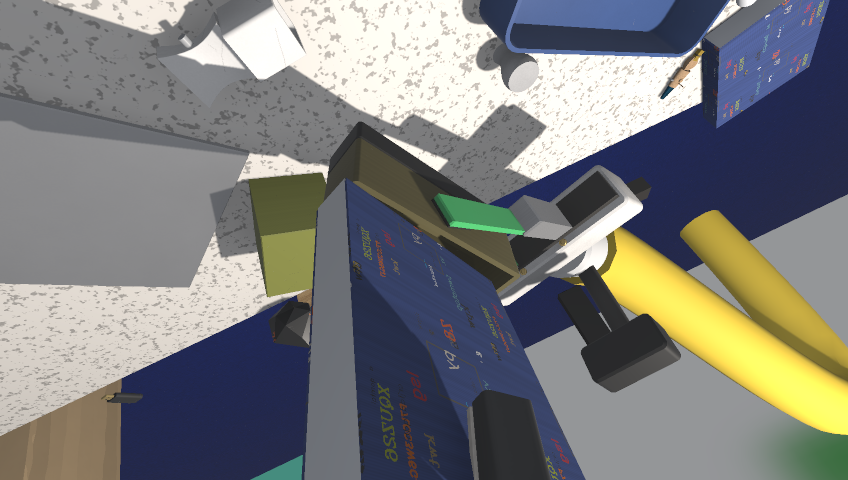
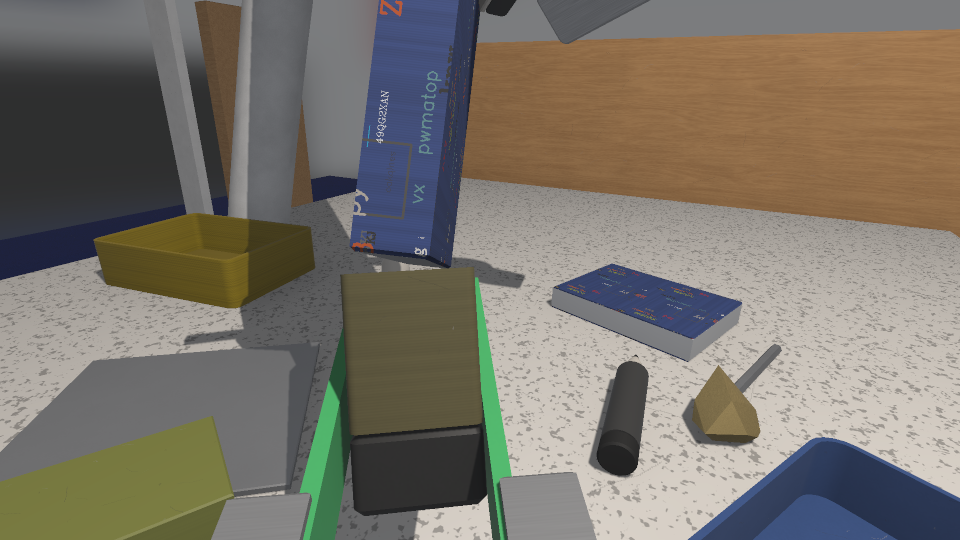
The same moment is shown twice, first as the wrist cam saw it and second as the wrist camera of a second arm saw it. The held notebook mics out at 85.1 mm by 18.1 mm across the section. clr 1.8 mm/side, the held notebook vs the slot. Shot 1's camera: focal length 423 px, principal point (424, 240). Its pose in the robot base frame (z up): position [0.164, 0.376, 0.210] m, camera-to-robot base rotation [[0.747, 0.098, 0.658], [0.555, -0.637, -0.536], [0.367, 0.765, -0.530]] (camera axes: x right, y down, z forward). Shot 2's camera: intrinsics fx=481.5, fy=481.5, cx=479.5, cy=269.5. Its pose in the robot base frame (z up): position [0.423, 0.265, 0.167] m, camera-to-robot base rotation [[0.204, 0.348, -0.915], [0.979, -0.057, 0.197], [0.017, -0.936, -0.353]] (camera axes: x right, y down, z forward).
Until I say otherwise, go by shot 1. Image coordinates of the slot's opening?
(428, 251)
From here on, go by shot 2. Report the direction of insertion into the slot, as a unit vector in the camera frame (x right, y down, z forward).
[0.06, 1.00, 0.00]
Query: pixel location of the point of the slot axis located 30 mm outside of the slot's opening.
(409, 169)
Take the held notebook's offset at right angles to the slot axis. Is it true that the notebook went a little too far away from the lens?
Yes
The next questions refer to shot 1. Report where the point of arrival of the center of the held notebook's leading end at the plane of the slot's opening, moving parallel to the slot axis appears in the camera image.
(412, 244)
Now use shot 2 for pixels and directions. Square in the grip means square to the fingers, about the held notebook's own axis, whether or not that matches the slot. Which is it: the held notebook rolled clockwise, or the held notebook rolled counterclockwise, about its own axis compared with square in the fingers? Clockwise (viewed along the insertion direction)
clockwise
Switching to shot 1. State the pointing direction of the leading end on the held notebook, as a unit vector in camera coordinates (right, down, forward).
[-0.18, -0.56, 0.81]
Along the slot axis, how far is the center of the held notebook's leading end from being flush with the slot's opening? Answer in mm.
2.7 mm
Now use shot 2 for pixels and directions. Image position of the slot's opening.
(415, 270)
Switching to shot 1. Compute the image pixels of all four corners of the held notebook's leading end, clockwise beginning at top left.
(345, 179), (488, 280), (464, 301), (319, 208)
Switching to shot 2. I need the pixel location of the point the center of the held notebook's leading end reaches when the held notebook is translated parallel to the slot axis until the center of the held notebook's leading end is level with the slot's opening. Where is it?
(414, 270)
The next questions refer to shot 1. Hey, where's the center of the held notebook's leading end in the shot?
(412, 248)
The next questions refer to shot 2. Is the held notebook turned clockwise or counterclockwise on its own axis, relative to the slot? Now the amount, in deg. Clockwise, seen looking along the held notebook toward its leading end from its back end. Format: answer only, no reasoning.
clockwise, 6 deg
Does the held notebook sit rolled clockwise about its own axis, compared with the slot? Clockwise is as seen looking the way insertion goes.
yes
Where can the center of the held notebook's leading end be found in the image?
(414, 262)
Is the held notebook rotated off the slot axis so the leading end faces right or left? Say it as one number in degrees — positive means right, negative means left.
-10
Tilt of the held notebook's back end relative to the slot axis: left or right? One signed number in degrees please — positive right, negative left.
10
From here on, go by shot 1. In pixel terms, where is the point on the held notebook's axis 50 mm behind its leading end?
(436, 336)
